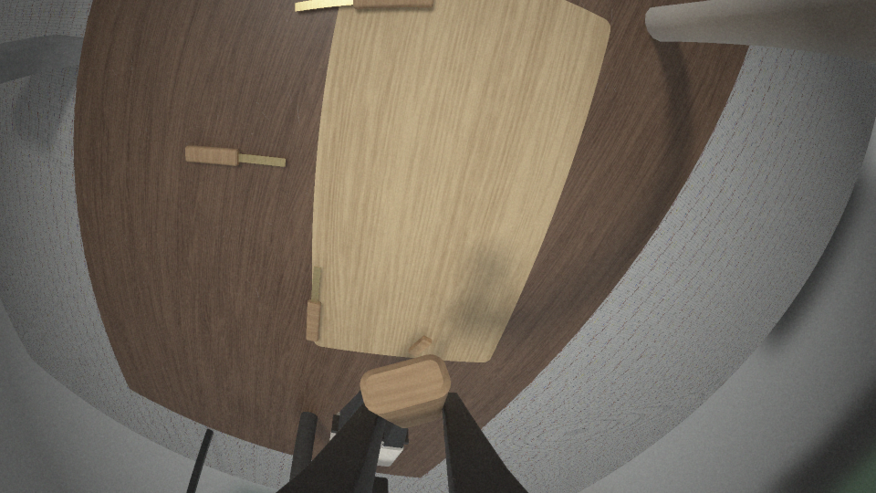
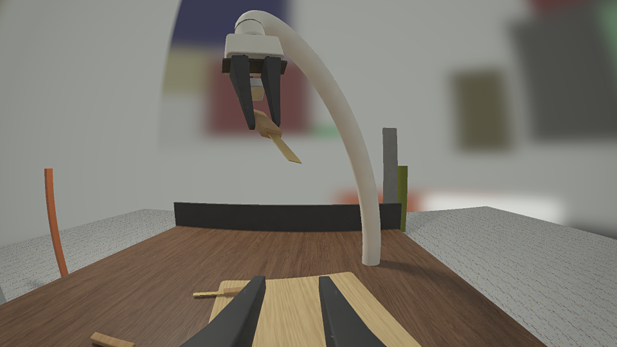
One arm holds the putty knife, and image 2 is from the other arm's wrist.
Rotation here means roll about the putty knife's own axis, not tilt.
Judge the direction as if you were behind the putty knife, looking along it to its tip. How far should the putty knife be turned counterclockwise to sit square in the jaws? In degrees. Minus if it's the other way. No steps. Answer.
-16.6
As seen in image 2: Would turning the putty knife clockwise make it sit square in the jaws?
No
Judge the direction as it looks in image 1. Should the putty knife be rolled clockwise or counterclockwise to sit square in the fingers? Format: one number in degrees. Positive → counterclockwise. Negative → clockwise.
-16.6
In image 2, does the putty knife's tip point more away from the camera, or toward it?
Toward
